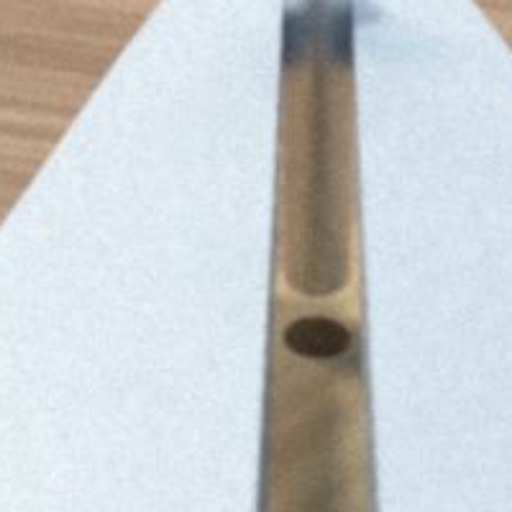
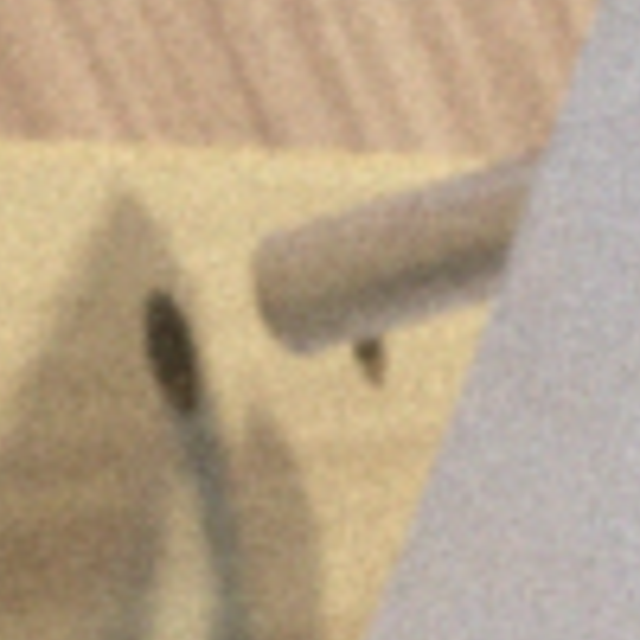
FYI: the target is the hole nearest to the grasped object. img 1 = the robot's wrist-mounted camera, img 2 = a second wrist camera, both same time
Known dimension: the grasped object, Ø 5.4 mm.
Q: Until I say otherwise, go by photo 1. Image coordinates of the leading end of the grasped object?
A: (317, 280)

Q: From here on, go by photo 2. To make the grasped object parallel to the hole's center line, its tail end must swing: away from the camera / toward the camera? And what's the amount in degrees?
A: Away, 1°

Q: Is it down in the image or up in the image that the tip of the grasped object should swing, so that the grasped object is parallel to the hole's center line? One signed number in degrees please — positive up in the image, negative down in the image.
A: 2

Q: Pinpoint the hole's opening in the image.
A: (172, 354)

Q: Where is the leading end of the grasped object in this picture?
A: (275, 298)

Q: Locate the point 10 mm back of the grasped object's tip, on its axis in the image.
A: (495, 230)

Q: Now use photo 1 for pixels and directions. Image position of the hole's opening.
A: (317, 337)

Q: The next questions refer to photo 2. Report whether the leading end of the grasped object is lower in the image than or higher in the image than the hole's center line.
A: Higher

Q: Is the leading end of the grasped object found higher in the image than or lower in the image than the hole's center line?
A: Higher

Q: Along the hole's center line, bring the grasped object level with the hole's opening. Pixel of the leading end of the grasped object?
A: (175, 326)

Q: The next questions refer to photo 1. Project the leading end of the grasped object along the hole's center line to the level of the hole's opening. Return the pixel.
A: (315, 325)

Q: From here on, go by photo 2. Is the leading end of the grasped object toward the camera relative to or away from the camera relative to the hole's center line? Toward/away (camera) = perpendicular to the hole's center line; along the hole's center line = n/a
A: Away

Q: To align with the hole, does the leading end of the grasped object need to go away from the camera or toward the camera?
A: Toward

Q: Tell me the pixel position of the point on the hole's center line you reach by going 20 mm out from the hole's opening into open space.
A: (623, 230)

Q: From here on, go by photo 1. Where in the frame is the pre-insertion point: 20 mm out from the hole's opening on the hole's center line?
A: (327, 128)

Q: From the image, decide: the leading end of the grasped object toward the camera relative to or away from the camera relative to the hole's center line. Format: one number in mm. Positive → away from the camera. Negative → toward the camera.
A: 1.6

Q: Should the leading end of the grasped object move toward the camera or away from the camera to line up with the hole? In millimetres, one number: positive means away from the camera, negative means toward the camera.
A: -1.6
